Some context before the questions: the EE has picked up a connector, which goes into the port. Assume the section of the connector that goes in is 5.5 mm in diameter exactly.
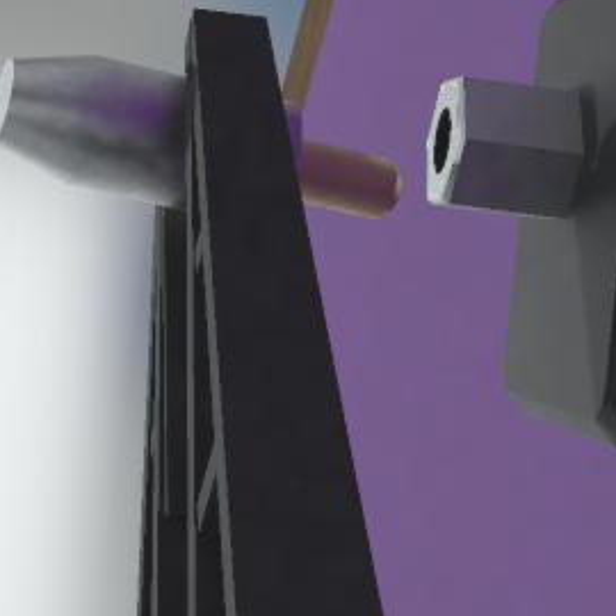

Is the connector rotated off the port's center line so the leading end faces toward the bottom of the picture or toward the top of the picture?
down

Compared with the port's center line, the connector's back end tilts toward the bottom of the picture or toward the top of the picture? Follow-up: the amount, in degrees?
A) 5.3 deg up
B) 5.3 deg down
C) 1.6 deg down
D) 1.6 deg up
A

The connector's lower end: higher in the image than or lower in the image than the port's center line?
lower

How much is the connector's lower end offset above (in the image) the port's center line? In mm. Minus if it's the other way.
-5.1

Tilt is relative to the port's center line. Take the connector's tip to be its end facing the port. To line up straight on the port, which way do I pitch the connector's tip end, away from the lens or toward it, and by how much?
Toward the lens, 10.8°

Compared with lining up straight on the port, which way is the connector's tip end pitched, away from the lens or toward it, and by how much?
Away from the lens, 10.8°

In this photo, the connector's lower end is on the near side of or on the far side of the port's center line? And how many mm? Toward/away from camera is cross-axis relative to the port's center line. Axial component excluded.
3.3 mm to the near side
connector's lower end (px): (391, 191)
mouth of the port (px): (442, 140)
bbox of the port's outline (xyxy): [434, 107, 451, 174]
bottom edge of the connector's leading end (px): (387, 212)
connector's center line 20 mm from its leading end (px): (180, 142)
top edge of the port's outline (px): (447, 107)
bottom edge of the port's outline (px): (438, 174)
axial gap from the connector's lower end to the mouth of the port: 4.8 mm
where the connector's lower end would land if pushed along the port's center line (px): (444, 197)
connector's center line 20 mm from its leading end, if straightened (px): (168, 161)
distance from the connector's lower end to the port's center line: 6.0 mm
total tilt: 12.0 deg
